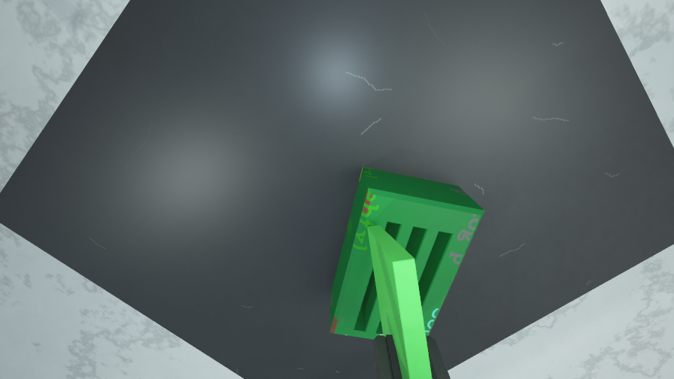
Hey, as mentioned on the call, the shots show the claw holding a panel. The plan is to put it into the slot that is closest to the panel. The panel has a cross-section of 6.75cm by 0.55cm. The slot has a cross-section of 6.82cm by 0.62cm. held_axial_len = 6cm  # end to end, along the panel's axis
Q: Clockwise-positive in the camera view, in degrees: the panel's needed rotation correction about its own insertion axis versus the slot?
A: 20°

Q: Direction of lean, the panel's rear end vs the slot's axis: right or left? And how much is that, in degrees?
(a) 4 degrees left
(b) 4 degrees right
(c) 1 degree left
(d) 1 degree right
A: b

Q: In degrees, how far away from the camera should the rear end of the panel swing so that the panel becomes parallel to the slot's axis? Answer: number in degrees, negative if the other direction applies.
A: +21

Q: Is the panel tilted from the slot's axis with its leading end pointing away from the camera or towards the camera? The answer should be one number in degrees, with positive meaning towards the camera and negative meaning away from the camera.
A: -21

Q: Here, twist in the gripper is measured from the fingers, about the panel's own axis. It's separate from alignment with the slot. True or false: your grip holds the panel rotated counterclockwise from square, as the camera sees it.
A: True

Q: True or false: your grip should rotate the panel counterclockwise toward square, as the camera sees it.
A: False

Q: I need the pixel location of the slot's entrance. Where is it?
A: x=375, y=282

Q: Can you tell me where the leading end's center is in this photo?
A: x=383, y=298

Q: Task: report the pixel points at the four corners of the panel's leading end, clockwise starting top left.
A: x=367, y=226, x=379, y=224, x=400, y=370, x=388, y=372

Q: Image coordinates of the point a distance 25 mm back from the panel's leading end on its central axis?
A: x=394, y=325

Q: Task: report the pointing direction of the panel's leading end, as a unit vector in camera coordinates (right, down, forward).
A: [0.00, -0.01, 1.00]

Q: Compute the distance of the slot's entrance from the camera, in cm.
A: 15.1 cm

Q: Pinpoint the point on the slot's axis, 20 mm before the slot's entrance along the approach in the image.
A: x=381, y=313

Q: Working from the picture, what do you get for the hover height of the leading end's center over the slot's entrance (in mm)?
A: 12.6

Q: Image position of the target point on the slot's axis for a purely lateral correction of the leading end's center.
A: x=378, y=301

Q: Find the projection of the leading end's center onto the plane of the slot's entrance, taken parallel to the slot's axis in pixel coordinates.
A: x=380, y=280
